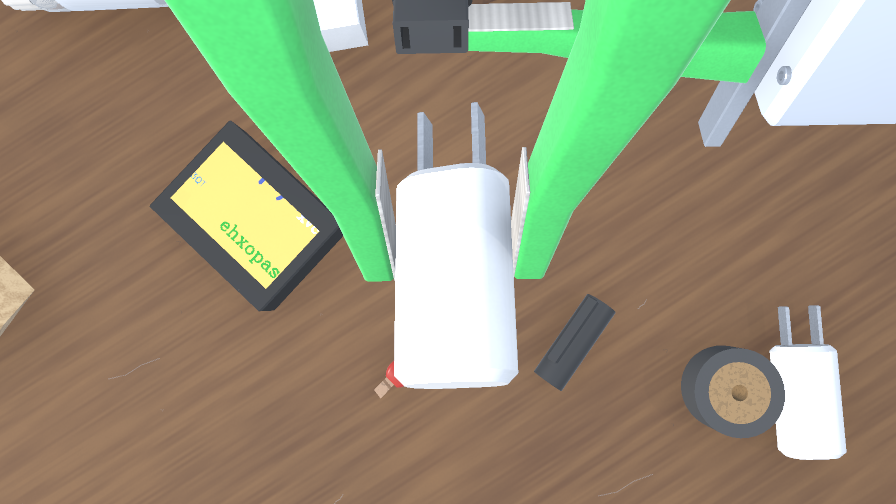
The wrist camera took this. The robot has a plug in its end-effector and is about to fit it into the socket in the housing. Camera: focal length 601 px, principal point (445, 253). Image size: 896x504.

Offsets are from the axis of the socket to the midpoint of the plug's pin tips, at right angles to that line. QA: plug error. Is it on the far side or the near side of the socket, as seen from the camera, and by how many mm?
Far side, 2 mm
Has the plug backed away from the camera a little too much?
Yes
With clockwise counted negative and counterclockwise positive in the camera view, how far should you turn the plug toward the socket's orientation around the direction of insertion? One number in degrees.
-17°
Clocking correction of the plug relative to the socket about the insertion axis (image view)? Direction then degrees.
CW 17 deg
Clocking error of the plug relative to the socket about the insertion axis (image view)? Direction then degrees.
CCW 17 deg
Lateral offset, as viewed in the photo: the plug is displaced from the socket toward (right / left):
Right
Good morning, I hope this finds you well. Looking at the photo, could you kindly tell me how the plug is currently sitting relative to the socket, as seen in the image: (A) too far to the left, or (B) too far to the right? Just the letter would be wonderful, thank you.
B
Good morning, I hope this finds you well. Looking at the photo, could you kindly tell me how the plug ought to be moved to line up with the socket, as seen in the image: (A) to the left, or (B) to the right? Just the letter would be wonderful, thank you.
A
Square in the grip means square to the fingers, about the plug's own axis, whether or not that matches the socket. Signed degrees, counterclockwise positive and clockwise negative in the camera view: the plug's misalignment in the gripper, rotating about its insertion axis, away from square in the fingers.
17°
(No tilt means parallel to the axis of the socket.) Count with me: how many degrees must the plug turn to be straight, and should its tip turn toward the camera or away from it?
10 degrees, away from the camera.
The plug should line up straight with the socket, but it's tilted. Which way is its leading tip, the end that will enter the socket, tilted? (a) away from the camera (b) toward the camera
b
